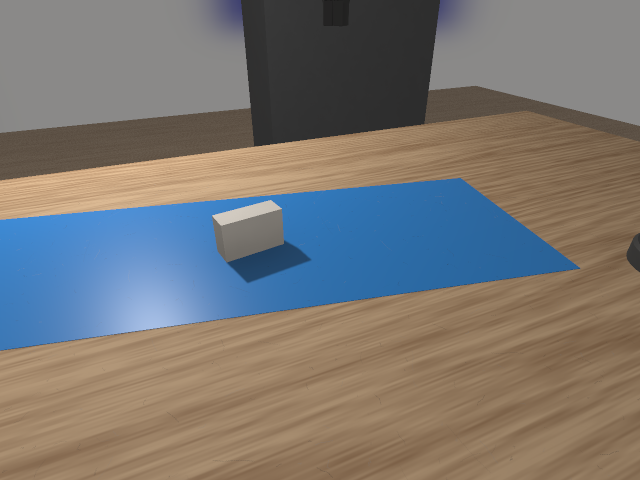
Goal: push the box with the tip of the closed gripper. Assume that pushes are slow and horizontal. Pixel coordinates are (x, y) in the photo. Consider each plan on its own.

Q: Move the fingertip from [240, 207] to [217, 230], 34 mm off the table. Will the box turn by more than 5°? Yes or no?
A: Yes

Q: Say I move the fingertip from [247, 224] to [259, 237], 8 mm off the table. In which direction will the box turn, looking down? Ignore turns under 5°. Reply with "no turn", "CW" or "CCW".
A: CW

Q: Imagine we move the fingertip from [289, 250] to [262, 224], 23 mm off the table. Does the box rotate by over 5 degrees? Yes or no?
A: Yes

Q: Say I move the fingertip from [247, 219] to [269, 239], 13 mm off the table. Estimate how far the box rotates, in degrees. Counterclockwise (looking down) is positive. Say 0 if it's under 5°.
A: -56
